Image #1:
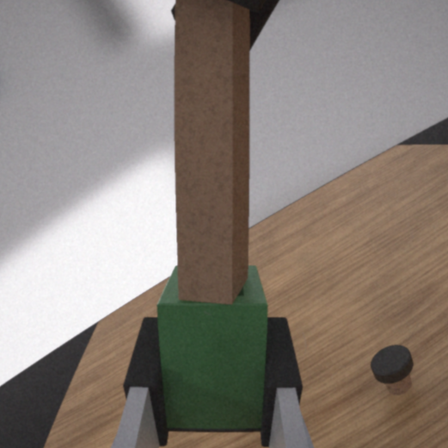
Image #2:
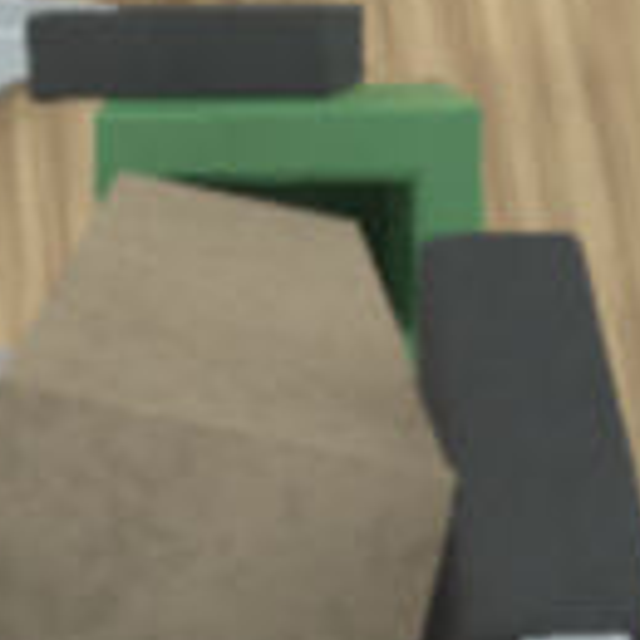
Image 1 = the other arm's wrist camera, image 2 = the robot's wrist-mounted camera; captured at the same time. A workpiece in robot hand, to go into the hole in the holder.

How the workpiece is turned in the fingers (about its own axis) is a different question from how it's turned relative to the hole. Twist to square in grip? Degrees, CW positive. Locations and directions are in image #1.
-13.6°

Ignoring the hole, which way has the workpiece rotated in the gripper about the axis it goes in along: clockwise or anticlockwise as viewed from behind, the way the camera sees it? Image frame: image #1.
clockwise
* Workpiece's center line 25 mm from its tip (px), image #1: (215, 194)
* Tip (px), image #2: (221, 269)

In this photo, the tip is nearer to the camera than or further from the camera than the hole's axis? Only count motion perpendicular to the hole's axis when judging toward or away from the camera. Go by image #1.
Nearer
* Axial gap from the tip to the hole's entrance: 0.2 mm
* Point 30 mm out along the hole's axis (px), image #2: (298, 313)
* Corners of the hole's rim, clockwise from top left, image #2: (165, 184), (413, 179), (414, 333), (169, 338)
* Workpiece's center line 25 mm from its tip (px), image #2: (218, 314)
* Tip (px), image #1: (216, 288)
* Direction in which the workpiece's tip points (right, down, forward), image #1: [0.00, 0.94, 0.34]
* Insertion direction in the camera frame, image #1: [0.00, 0.94, 0.34]
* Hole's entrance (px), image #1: (214, 281)
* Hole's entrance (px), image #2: (290, 259)
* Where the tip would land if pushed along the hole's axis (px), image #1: (216, 288)

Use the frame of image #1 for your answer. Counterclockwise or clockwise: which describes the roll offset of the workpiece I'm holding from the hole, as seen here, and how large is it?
Clockwise, 13.6°.

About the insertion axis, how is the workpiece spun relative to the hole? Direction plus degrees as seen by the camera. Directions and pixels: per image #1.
CW 13.6°
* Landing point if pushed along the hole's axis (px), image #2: (221, 269)

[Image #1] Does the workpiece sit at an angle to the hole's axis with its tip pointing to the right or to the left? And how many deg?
0.0 degrees
